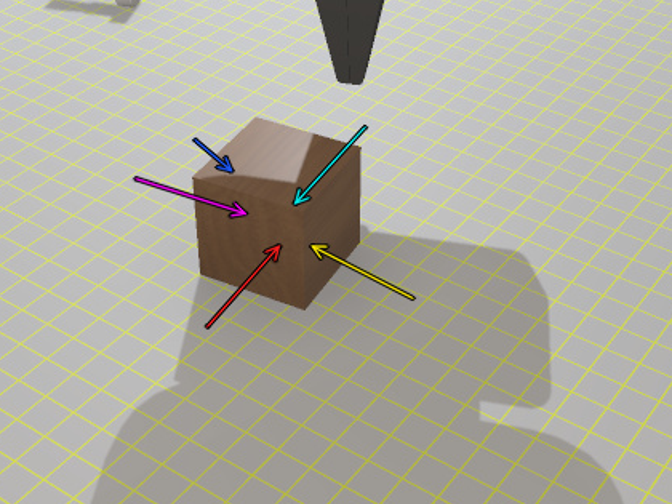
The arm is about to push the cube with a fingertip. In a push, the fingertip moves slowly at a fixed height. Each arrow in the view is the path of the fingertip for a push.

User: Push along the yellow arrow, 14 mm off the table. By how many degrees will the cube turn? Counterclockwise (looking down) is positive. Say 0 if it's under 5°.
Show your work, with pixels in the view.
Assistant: The push goes from [412, 298] to [312, 246].
In the view, it goes mostly left.
The center of mass is at [279, 211]. Projected to the push's height, it's at [280, 229].
The push's line passes through the center of mass.
Pushing left, through the center of mass, slides it with almost no turn.
Answer: 0
